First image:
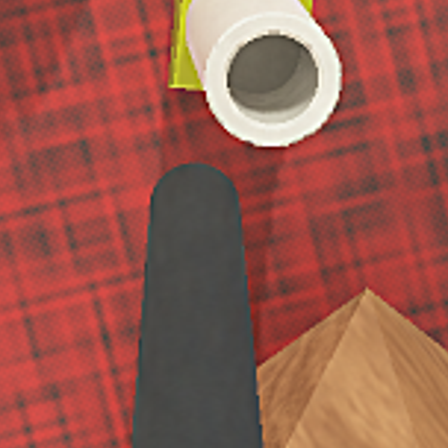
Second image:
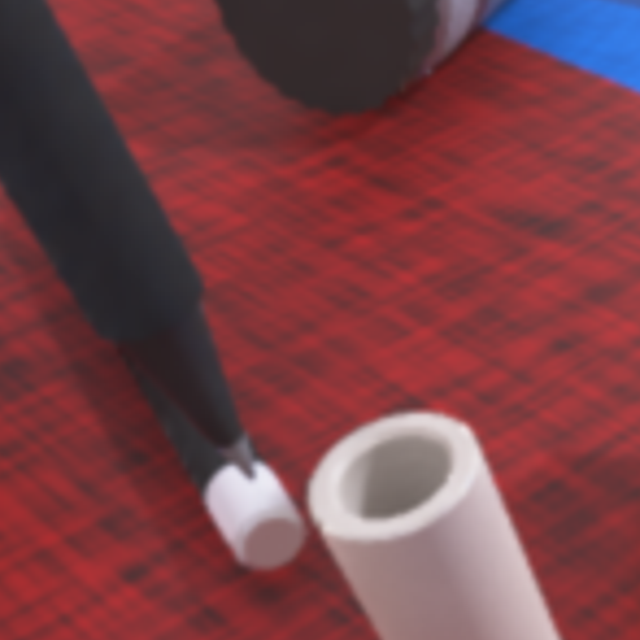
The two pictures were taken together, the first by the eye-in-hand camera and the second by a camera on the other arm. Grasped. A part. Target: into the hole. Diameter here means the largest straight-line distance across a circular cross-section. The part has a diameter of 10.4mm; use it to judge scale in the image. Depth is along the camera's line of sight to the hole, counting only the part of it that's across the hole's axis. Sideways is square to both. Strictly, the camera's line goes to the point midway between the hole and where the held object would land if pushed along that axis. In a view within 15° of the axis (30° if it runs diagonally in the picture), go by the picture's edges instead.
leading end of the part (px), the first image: x=194, y=166
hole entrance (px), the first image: x=273, y=80
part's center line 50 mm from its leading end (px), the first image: x=195, y=279
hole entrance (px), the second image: x=391, y=472
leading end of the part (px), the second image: x=252, y=478
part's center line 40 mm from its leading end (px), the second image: x=22, y=93
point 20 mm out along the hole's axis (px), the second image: x=308, y=302
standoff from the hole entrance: 0.0 cm
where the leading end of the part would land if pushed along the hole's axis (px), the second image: x=253, y=479
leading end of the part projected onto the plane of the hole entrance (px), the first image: x=194, y=166

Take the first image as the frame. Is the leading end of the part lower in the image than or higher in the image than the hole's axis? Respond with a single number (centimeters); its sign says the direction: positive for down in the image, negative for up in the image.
1.1

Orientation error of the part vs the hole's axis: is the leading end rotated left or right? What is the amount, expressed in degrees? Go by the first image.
right, 3.6 degrees

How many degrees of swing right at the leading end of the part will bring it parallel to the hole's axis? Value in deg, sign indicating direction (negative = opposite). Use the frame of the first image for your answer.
-3.6

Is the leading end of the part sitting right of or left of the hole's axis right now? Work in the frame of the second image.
left

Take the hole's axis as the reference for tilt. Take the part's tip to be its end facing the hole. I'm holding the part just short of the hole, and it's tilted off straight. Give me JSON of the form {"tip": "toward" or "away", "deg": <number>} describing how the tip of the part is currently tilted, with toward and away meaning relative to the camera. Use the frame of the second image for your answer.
{"tip": "toward", "deg": 3.6}

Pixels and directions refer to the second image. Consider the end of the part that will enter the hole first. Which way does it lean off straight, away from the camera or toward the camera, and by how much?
Toward the camera, 3.6°
